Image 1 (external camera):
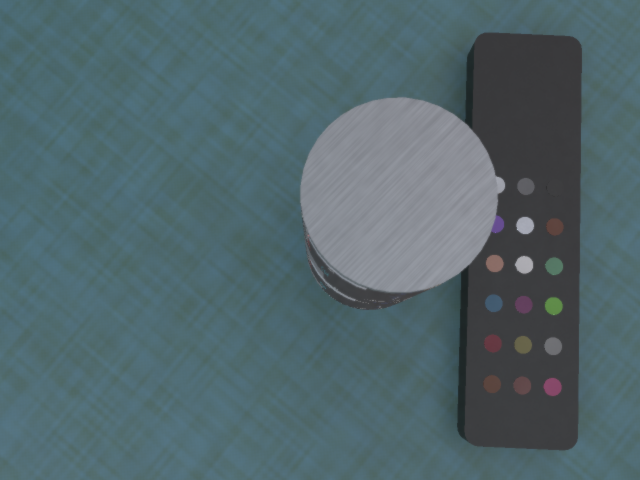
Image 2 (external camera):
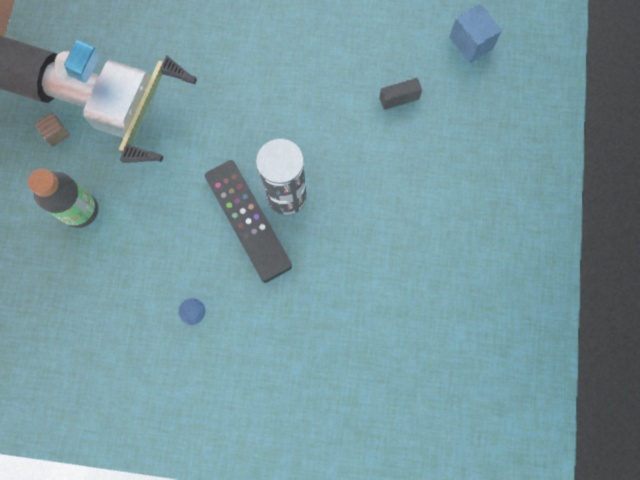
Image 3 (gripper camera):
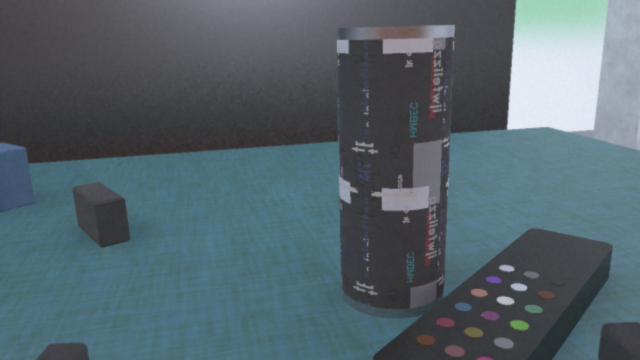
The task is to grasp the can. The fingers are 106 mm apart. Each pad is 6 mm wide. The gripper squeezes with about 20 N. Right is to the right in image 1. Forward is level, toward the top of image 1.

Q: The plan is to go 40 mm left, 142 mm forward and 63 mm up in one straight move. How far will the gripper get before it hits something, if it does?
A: All the way
